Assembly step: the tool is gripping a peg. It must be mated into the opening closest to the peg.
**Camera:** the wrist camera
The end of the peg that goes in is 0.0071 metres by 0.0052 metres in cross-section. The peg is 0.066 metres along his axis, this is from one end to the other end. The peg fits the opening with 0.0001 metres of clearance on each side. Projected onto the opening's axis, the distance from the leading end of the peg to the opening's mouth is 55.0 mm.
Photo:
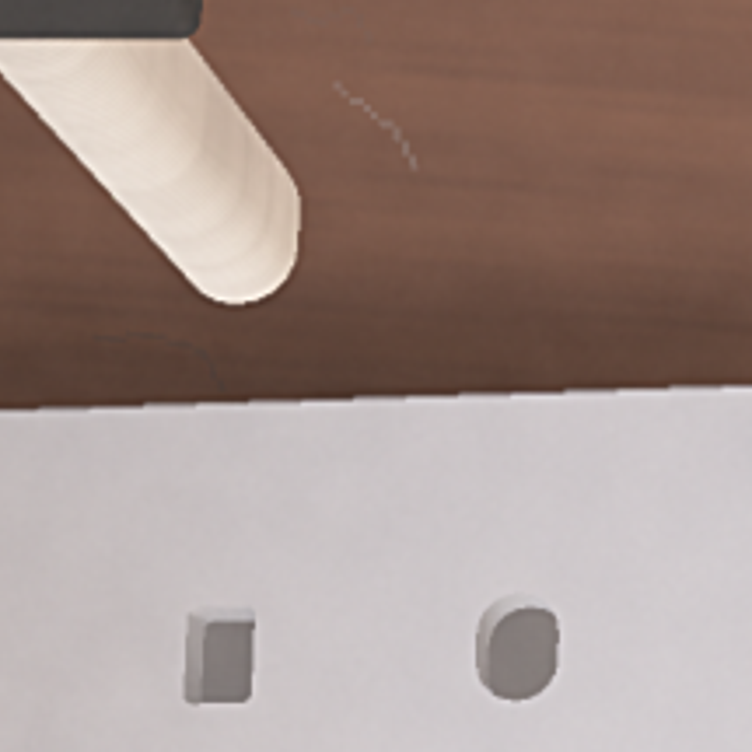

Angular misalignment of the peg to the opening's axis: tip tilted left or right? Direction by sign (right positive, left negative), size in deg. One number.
1
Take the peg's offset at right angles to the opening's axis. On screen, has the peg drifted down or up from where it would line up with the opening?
Up
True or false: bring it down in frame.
True
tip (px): [241, 228]
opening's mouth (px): [517, 646]
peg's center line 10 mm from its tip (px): [154, 123]
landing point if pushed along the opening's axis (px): [531, 590]
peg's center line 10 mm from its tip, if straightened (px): [157, 124]
